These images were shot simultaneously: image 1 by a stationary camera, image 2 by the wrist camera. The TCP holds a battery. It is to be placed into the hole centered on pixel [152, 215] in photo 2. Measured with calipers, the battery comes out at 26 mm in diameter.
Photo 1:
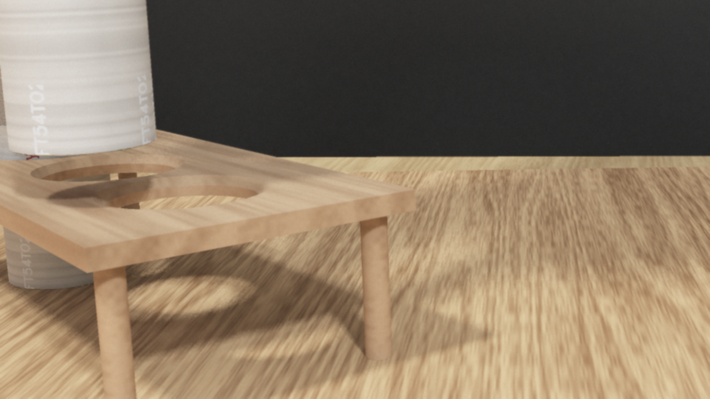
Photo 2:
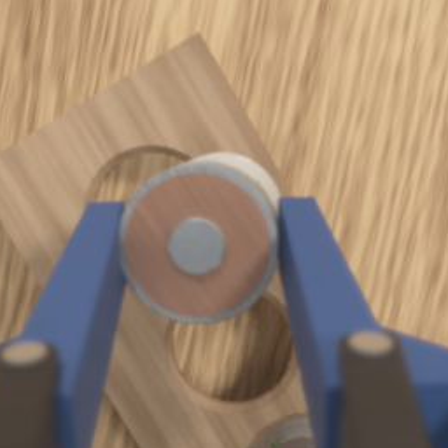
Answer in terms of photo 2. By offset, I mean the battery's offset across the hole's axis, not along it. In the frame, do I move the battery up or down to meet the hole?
down

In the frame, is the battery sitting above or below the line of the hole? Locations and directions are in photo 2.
Above

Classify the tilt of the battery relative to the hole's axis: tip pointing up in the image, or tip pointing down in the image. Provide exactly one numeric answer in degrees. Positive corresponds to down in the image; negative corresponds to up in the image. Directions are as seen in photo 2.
0

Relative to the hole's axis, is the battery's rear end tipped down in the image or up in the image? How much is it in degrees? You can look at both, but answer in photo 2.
0°
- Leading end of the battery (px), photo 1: [83, 144]
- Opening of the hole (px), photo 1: [181, 190]
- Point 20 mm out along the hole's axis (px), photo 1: [173, 83]
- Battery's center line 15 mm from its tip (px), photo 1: [76, 61]
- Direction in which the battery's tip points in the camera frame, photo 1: [0.04, 0.98, 0.21]
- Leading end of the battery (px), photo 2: [222, 212]
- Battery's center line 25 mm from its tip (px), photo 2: [211, 226]
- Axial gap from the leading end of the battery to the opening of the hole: 10 mm
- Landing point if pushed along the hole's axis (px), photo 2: [225, 207]
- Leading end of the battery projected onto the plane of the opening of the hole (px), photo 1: [88, 197]

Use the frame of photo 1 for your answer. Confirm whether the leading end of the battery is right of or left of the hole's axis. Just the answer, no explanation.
Left

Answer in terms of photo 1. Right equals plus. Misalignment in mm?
-17 mm
